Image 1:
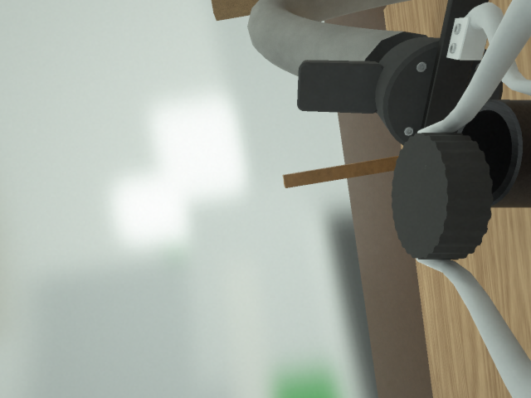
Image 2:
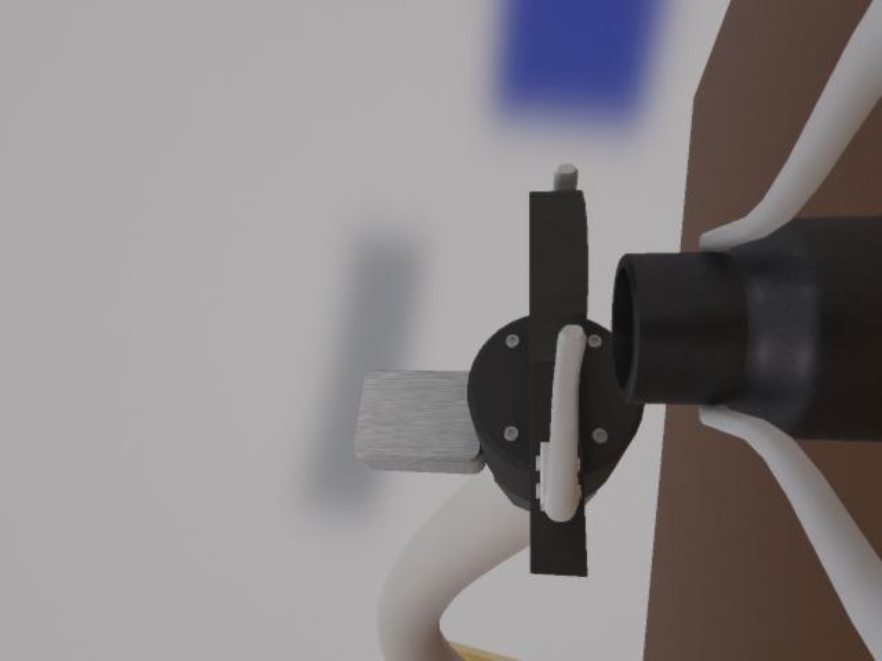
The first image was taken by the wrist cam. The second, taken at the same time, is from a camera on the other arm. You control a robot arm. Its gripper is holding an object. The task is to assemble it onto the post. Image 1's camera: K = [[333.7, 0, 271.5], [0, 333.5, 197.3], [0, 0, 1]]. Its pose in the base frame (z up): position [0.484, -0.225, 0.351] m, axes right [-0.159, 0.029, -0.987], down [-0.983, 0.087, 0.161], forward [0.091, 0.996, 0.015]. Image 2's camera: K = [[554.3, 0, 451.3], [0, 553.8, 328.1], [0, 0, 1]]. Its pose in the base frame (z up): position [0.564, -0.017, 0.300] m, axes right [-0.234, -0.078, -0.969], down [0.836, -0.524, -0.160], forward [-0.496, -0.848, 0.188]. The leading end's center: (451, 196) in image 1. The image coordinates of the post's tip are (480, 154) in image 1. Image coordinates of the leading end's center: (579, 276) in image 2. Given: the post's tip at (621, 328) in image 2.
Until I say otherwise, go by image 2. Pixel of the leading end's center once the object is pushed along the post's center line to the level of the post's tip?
(618, 276)

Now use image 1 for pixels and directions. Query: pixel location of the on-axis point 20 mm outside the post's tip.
(415, 154)

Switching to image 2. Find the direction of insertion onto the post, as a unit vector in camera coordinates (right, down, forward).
[0.99, 0.00, -0.14]

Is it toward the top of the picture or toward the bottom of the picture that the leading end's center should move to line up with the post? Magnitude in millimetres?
Down, 11.6 mm

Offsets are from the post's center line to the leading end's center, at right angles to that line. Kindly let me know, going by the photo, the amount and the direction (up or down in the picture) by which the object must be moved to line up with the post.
Down, 11.6 mm

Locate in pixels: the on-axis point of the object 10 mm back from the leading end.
(535, 277)

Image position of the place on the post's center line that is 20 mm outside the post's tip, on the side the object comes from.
(528, 328)

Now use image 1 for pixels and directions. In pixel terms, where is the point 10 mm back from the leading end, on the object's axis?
(418, 196)

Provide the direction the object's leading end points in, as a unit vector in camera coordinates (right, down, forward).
[1.00, 0.00, 0.01]

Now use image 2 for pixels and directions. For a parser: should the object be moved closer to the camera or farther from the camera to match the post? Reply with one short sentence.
It should be moved closer to the camera.

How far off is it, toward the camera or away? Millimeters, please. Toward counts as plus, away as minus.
-5.5 mm

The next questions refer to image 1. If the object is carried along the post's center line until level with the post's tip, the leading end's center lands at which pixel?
(478, 196)
